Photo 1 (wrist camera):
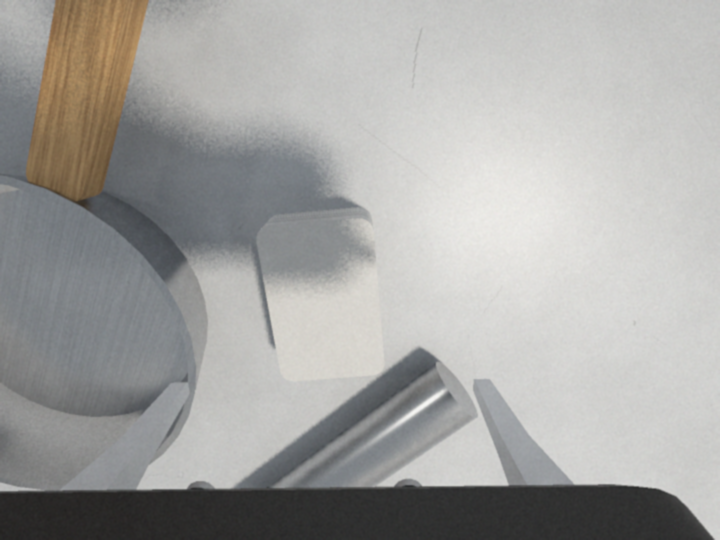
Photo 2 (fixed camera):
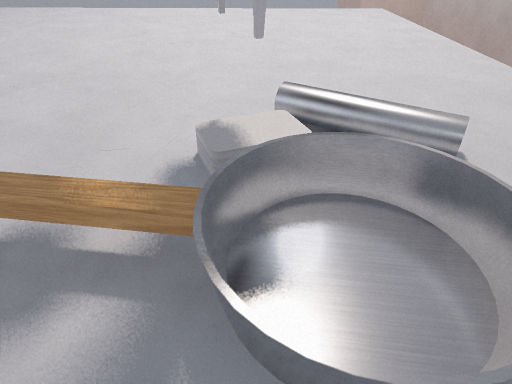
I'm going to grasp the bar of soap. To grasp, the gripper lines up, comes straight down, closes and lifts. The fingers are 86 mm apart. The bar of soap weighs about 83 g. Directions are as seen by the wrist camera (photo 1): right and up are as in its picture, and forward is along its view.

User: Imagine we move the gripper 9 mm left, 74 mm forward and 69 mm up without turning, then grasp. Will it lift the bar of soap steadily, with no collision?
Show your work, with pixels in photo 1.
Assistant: Open fingertips: (234, 200) and (413, 197)
Their height above the table: 5 mm
Way in: clear.
Between the pads: nothing. They close 3 mm to the side of it.
Answer: No

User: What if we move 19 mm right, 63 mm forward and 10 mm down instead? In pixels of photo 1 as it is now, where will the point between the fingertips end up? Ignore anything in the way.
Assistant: (383, 369)

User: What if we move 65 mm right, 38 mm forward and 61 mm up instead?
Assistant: (503, 202)

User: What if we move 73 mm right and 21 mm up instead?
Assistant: (571, 314)

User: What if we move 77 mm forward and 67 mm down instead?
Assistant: (341, 478)

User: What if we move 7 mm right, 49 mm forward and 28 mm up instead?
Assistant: (355, 287)

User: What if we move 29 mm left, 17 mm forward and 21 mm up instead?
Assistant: (250, 309)

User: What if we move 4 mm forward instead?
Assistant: (331, 382)

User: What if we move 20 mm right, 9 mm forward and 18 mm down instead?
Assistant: (395, 433)
